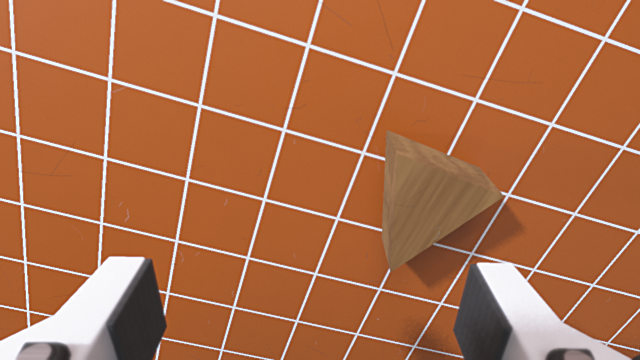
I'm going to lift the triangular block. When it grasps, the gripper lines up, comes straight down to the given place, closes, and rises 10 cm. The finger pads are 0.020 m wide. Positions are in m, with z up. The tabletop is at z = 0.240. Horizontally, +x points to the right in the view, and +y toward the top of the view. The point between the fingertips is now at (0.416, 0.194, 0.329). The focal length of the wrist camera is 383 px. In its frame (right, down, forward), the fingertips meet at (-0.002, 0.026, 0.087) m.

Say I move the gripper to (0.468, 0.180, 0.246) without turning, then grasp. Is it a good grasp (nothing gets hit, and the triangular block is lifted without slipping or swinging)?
Yes.

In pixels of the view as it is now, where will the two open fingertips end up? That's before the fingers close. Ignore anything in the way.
(355, 177) and (509, 180)

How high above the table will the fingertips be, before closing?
0.006 m
